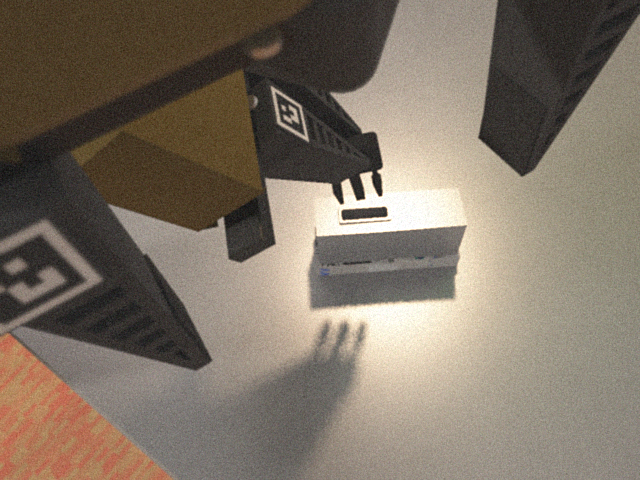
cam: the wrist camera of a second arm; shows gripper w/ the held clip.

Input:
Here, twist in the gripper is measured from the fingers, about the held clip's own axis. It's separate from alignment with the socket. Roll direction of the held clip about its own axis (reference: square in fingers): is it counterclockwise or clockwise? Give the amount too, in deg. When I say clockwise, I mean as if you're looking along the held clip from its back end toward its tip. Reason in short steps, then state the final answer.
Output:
Across its tip, its midline runs from (339, 199) to (382, 191)
Square in the fingers, that would run from (339, 201) to (381, 189)
So it's rolled about 4° clockwise
Answer: clockwise, 4 degrees
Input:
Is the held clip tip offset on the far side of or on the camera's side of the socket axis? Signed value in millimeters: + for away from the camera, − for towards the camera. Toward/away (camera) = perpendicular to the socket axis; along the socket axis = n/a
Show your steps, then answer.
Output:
Tip at (360, 195), socket at (364, 213)
Gap along the axis ≈ 24.1 mm
Pushed straight in, it lands at (359, 222)
Its miss has a component of 9.4 px towards the camera
Scale that way ≈ 1.55 px/mm
Offset = 9.4 / 1.55 = 6.1 mm
Answer: -6.1
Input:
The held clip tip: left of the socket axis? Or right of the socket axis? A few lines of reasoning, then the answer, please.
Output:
Tip at (360, 195), socket at (364, 213)
Gap along the axis ≈ 24.1 mm
Pushed straight in, it lands at (359, 222)
Its miss has a component of 4.6 px left
Scale that way ≈ 1.88 px/mm
Offset = 4.6 / 1.88 = 2.4 mm
Answer: left
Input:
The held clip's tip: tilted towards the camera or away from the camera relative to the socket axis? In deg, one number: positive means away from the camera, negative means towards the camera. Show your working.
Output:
Tip at (360, 195)
10 mm back along its center line: (357, 185)
If it were straight, that would be at (360, 182)
The difference has a component of 2.8 px towards the camera
At about 1.66 px/mm, that's 2.8 / 1.66 = 1.7 mm
Its back end leans asin(1.7 / 10) = 10° that way, so its tip points away from the camera
Answer: 10
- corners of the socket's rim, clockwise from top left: (340, 209), (387, 205), (389, 217), (341, 221)
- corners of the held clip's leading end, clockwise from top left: (338, 194), (381, 185), (383, 196), (339, 205)
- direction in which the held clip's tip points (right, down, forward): [0.22, 0.37, 0.90]
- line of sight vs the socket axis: 35 degrees
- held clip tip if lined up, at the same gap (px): (365, 185)
